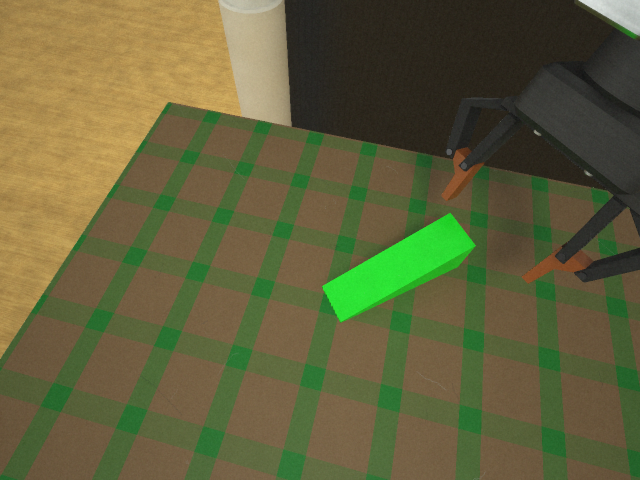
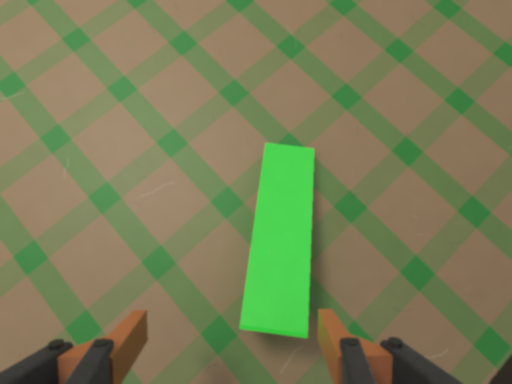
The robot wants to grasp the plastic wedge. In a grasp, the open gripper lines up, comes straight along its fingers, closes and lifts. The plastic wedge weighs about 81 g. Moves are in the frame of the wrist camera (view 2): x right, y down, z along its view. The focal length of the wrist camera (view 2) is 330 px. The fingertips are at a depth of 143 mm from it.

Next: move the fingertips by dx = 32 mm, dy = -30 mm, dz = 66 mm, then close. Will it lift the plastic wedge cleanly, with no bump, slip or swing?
Yes

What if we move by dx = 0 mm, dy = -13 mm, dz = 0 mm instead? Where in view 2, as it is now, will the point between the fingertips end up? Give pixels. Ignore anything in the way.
(232, 295)

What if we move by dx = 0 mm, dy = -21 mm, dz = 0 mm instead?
(232, 277)

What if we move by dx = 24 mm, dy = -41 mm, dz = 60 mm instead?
(277, 219)

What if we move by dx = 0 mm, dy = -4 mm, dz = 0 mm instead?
(232, 315)

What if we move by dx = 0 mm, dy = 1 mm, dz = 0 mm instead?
(232, 328)

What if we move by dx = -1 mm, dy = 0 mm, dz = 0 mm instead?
(229, 325)

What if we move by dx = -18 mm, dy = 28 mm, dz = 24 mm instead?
(200, 361)

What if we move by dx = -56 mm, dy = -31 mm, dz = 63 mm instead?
(150, 234)
